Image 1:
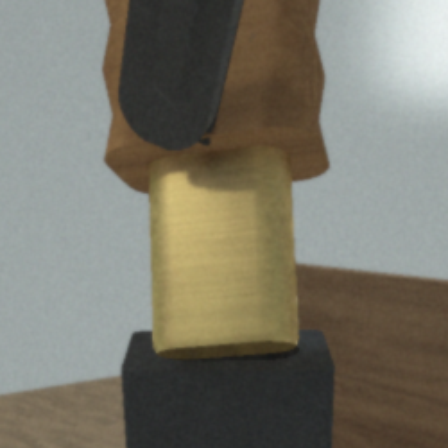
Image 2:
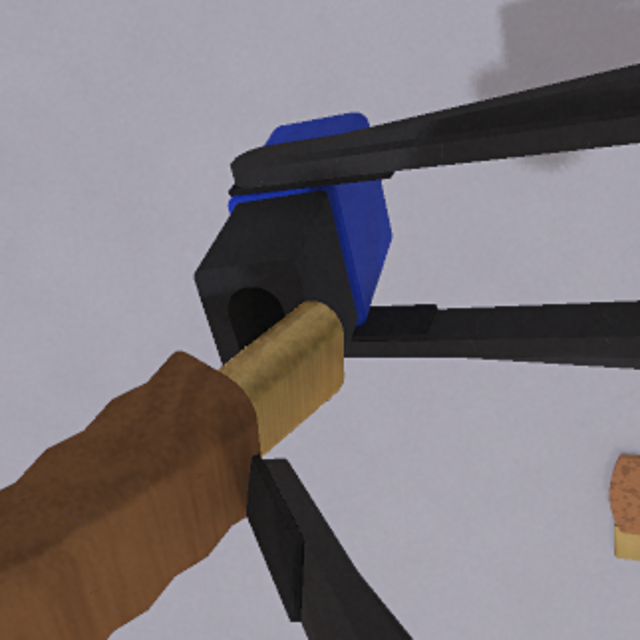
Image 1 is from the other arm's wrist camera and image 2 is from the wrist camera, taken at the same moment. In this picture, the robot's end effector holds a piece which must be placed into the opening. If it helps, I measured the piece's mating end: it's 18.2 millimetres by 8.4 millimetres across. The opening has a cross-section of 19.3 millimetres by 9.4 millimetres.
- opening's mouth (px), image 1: (228, 349)
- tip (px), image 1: (226, 350)
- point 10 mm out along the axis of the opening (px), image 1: (227, 276)
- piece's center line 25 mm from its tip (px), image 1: (219, 155)
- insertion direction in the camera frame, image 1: [-0.02, 0.92, 0.38]
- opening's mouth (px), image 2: (263, 337)
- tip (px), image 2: (323, 345)
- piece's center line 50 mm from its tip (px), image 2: (85, 542)
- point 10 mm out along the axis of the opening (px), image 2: (247, 372)
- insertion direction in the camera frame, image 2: [0.33, -0.57, 0.75]
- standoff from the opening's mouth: 3.5 mm
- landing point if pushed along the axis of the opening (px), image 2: (328, 333)
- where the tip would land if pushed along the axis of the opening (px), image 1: (226, 377)

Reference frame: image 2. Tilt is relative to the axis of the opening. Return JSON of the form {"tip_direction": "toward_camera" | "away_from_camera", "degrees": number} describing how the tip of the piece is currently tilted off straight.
{"tip_direction": "toward_camera", "degrees": 18}

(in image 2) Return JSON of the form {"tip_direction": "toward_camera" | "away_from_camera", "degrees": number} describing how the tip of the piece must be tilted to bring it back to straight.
{"tip_direction": "away_from_camera", "degrees": 18}

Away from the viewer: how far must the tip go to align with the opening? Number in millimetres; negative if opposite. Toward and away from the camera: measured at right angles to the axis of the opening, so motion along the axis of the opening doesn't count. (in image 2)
5.6

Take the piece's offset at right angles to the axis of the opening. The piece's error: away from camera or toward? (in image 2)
Toward the camera.

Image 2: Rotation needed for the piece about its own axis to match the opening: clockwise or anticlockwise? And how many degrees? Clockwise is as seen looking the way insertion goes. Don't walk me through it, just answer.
anticlockwise, 15°

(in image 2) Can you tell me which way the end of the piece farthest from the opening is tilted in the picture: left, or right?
Left

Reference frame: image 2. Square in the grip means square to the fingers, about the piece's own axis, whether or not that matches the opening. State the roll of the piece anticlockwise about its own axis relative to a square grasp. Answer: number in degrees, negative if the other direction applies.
17

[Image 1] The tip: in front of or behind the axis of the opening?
in front

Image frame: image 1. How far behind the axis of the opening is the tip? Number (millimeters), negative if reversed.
-11.0
